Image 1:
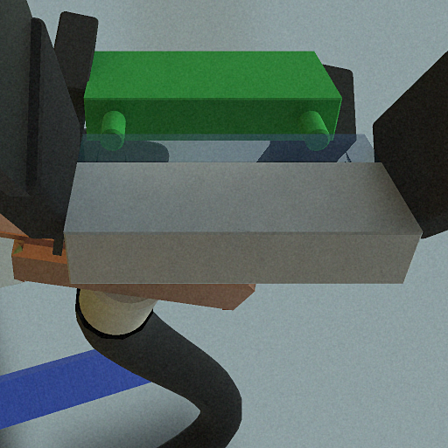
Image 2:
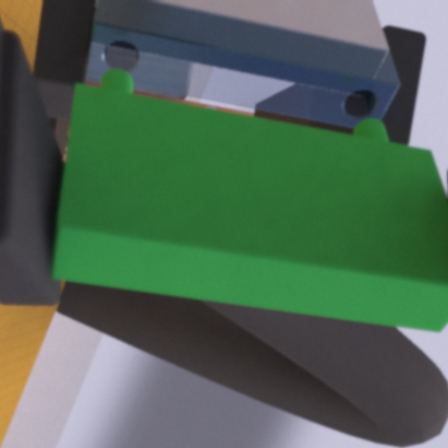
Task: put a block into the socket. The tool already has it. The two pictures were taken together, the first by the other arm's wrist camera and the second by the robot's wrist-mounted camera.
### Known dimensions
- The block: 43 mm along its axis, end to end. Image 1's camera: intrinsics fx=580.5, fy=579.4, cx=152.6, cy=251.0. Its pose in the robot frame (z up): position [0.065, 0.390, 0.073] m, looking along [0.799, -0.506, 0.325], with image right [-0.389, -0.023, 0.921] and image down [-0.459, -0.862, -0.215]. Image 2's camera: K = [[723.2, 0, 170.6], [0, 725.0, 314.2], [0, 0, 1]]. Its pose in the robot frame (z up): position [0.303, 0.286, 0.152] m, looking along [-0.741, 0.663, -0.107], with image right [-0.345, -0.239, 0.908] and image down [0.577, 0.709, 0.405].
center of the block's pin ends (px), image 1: (215, 141)
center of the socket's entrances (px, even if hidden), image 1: (221, 157)
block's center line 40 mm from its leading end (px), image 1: (203, 74)
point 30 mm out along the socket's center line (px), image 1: (210, 98)
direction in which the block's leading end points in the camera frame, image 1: [0.00, 0.63, -0.78]
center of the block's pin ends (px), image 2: (246, 105)
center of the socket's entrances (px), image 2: (244, 81)
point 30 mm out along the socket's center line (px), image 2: (256, 188)
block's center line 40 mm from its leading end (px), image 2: (265, 270)
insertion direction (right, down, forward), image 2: [0.00, -0.79, 0.61]
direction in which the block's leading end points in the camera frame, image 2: [0.00, -0.79, 0.62]
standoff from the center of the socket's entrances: 9 mm
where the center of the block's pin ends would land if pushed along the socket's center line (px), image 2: (243, 75)
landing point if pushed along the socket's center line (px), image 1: (218, 161)
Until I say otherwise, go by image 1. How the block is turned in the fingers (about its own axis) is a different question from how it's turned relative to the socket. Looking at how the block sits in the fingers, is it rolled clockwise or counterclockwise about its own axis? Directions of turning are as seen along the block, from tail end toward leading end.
clockwise
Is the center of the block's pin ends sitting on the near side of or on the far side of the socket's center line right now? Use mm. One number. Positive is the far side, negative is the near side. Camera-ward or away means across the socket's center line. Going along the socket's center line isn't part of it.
1
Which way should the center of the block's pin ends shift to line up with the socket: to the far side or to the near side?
near side
